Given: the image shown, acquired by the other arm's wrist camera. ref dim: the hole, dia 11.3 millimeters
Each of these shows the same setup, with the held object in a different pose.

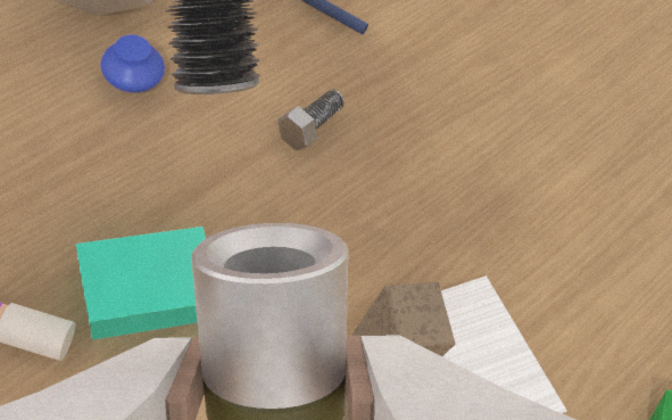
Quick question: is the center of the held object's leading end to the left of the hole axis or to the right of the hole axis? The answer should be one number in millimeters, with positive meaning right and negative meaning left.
-5
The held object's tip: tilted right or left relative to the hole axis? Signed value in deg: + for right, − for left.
0
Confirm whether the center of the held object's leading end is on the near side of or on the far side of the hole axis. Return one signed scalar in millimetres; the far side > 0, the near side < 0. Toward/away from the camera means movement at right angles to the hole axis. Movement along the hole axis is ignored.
3
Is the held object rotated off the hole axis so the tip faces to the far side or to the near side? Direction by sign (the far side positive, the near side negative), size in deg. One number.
0
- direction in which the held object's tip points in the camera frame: [0.06, 0.87, 0.48]
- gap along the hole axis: 18 mm

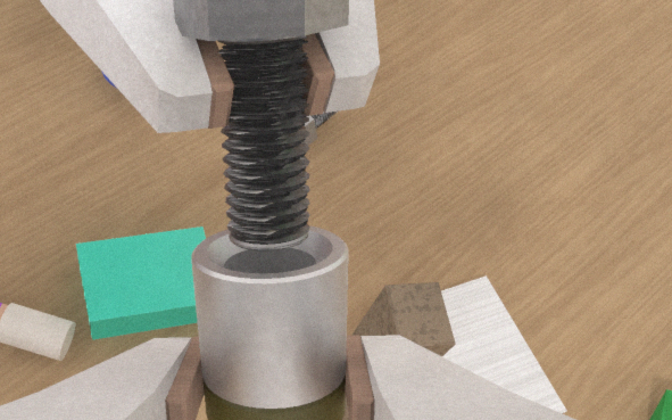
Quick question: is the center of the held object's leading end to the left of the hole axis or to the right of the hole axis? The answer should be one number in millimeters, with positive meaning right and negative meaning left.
0
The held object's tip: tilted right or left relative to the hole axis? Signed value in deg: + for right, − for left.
0
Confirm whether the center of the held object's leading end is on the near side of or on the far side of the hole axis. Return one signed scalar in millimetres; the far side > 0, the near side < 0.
0
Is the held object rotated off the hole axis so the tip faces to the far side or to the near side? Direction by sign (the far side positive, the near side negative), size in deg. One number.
0
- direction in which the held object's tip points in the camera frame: [0.06, 0.87, 0.48]
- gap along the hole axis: 1 mm

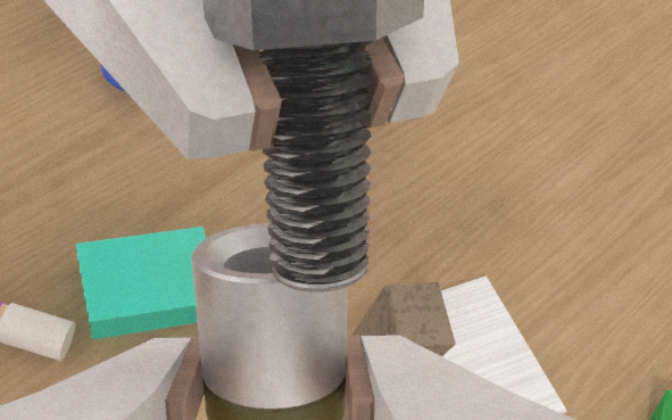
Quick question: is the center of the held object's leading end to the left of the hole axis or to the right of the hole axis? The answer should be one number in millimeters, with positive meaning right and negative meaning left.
5
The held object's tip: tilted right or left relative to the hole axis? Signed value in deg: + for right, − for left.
2
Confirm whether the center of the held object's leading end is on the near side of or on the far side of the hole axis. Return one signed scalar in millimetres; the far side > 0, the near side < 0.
-14
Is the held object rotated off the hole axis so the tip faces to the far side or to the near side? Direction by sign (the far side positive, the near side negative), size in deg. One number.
4
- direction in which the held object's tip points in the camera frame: [0.09, 0.83, 0.54]
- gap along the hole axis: 3 mm

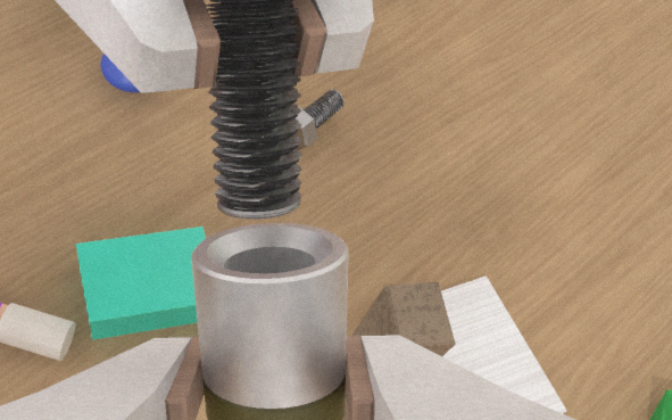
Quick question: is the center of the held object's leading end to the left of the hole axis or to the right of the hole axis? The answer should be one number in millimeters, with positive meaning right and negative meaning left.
-1
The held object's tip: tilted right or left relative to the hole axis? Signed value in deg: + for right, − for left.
0
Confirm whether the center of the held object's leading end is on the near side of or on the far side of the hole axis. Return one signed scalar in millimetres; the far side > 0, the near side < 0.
-2
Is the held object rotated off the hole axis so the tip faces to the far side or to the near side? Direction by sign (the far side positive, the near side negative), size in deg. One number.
0
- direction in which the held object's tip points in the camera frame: [0.05, 0.87, 0.49]
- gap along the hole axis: 6 mm

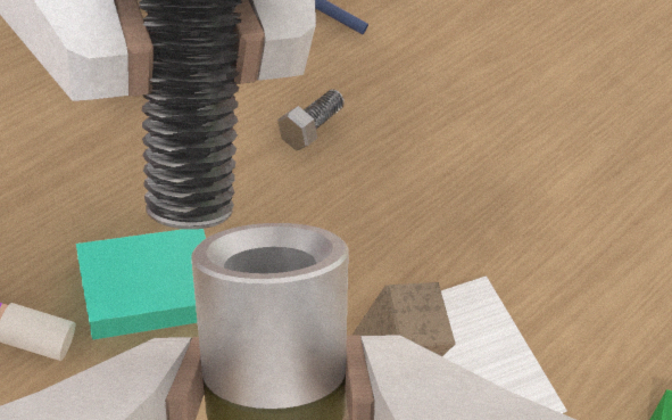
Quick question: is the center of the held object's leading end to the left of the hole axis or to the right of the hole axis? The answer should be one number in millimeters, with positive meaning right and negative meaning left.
-9
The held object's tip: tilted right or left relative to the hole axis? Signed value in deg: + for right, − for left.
-6
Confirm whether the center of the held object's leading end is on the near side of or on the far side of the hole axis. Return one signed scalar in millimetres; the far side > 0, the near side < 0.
-4
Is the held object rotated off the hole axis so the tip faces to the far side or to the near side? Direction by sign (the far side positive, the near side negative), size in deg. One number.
6
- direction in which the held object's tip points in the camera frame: [-0.04, 0.82, 0.56]
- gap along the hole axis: 7 mm

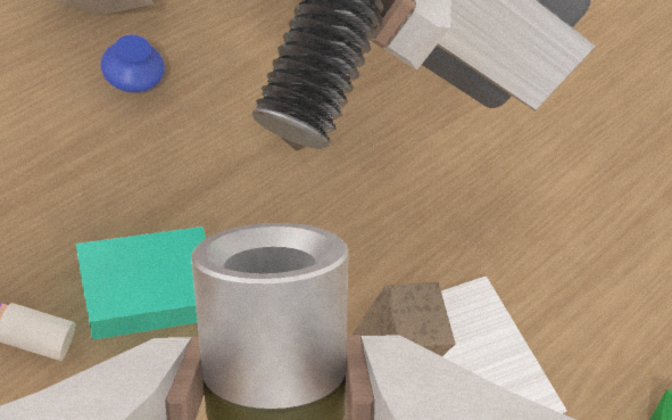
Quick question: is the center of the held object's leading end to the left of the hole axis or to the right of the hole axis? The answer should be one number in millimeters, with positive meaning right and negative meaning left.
3
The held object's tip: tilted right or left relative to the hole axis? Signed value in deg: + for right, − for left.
-25
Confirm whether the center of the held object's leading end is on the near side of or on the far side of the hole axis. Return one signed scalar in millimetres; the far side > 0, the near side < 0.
4
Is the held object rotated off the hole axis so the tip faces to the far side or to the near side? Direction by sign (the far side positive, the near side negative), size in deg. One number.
-24
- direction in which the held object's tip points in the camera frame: [-0.39, 0.91, 0.10]
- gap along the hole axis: 13 mm

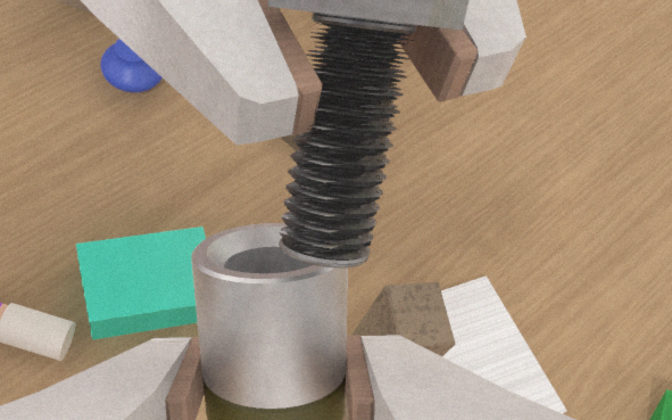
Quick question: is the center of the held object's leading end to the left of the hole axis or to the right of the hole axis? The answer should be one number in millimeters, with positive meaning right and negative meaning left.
6
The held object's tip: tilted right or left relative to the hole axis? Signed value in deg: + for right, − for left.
-10
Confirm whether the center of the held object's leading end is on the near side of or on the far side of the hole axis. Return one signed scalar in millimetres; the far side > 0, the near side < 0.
-9
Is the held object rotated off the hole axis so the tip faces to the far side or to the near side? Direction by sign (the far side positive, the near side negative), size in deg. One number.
-4
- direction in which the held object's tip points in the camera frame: [-0.11, 0.89, 0.44]
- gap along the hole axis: 3 mm

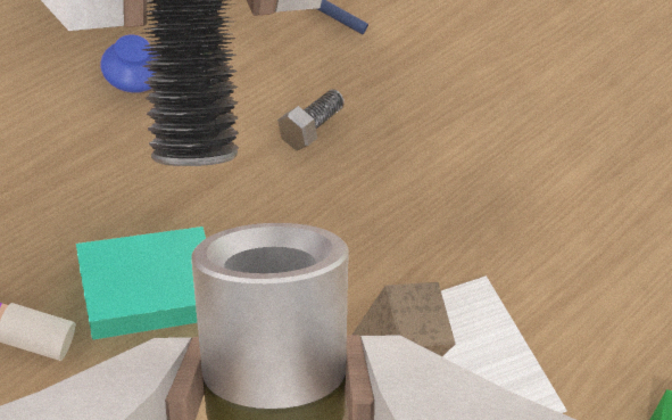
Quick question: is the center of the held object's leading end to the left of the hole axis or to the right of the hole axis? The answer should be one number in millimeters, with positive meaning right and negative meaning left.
-8
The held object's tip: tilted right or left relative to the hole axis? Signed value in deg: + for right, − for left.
-2
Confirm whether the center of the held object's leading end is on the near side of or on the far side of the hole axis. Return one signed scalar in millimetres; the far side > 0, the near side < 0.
-2
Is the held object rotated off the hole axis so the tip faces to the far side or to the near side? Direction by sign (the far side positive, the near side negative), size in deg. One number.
-3
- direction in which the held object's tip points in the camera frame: [0.03, 0.90, 0.44]
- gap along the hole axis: 12 mm
